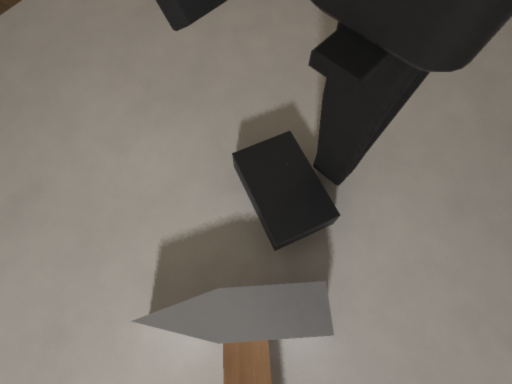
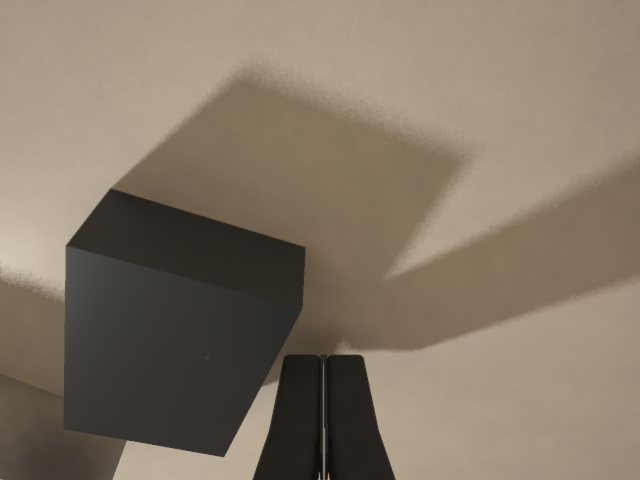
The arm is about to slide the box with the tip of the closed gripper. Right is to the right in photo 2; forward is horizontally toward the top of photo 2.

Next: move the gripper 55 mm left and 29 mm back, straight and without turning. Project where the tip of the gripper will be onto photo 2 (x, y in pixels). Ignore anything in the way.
(156, 431)

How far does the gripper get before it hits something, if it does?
About 6 mm
